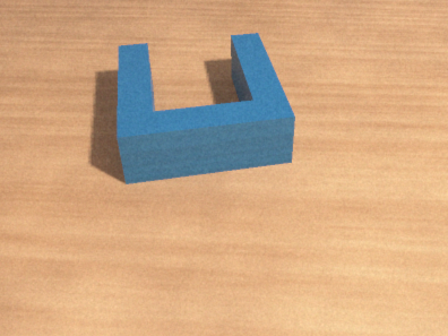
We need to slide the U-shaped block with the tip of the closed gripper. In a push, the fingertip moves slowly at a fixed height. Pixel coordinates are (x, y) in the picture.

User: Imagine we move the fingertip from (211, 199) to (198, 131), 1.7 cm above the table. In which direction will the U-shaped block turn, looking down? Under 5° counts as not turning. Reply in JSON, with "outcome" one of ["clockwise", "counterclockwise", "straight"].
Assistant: {"outcome": "straight"}
